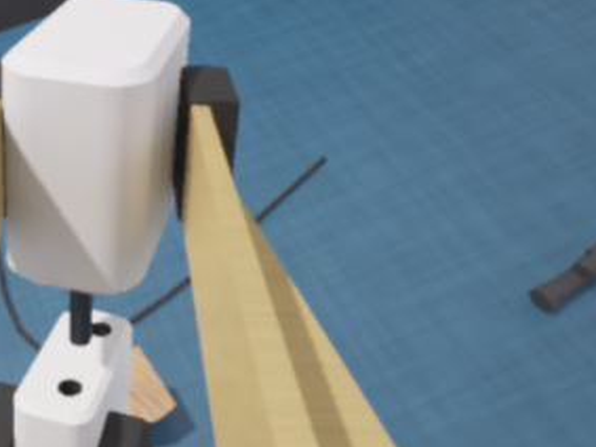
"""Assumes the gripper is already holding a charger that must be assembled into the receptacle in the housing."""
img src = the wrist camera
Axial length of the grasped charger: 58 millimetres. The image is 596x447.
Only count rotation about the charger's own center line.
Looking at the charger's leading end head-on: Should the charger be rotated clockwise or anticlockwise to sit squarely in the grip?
clockwise
